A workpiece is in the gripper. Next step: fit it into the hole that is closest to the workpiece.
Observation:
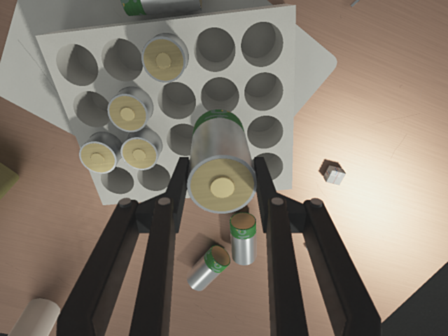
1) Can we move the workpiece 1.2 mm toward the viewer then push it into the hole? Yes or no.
No. Swing the workpiece's rear end 3° to the left, pivoting on its tip. Then make that move, and slide it straight in.
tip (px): (218, 133)
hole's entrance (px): (219, 96)
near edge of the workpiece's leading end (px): (219, 108)
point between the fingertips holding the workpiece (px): (221, 165)
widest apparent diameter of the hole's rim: 39 px
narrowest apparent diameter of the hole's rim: 38 px
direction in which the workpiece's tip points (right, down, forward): [-0.04, -0.51, 0.86]
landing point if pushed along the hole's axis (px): (219, 98)
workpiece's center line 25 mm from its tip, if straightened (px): (217, 151)
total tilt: 3°
